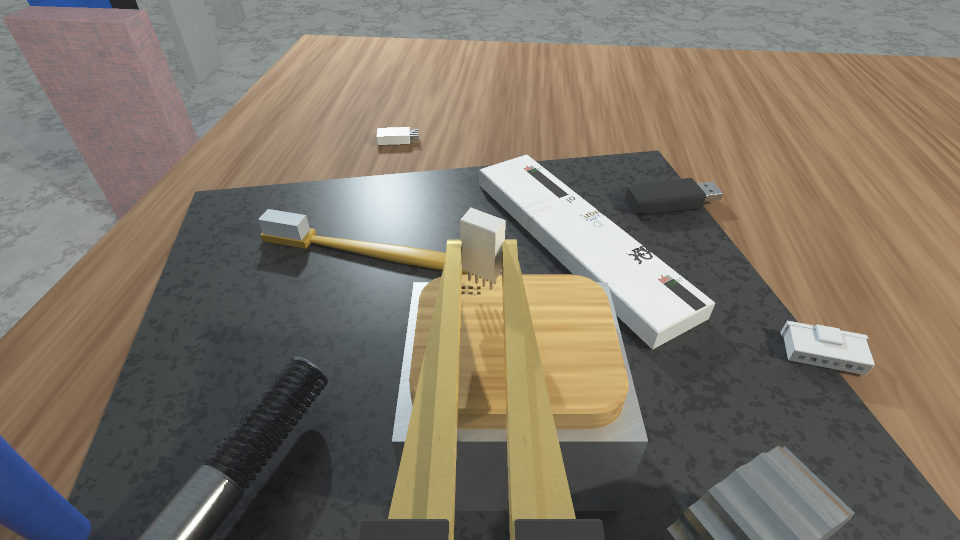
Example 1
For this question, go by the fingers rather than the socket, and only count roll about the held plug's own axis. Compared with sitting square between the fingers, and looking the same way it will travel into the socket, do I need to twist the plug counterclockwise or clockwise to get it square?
counterclockwise
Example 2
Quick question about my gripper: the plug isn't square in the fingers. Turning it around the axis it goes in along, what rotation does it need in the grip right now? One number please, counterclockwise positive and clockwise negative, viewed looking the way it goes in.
28°
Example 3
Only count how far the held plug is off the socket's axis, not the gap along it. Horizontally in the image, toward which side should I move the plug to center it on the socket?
The left.
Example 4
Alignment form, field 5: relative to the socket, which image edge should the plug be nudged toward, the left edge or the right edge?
Left edge
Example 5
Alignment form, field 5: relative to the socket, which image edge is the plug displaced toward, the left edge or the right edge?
Right edge
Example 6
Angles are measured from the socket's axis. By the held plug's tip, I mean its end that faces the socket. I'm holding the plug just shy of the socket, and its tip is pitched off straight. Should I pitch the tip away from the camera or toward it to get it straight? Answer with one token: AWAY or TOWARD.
TOWARD
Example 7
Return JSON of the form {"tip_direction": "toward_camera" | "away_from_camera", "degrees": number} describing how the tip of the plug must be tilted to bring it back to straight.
{"tip_direction": "toward_camera", "degrees": 6}
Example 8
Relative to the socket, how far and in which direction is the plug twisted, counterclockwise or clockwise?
It's twisted 28° clockwise.
